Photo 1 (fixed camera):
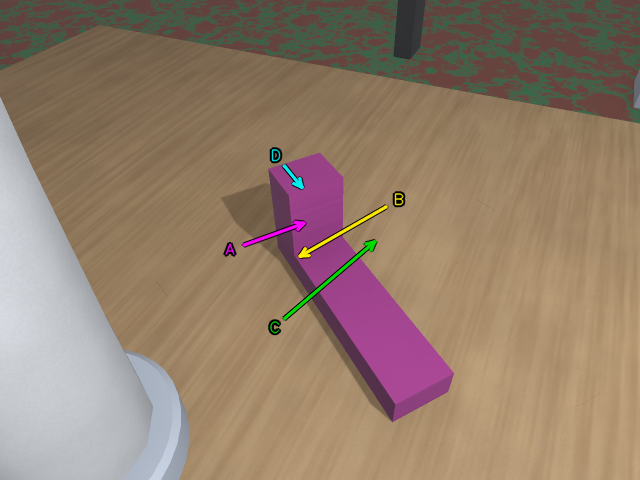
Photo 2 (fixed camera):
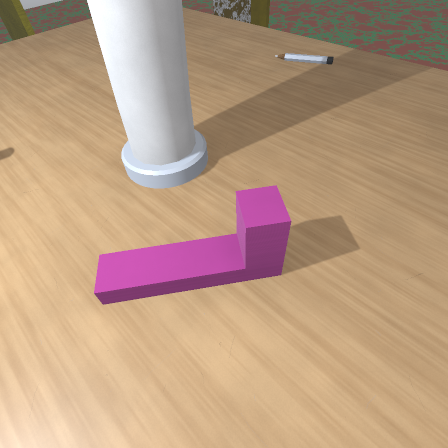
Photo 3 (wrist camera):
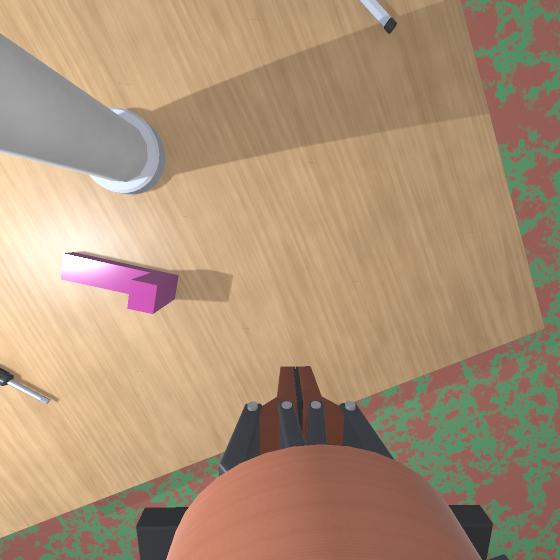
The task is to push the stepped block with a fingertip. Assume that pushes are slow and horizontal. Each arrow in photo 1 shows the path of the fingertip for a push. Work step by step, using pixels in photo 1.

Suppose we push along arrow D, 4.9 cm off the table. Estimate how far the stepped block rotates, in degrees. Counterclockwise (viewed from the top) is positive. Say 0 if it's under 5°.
Center of mass: [335, 265]
Path: [284, 165] to [301, 187]
The line of the push goes through the center of mass.
That leaves almost no lever to turn it.
Answer: 0
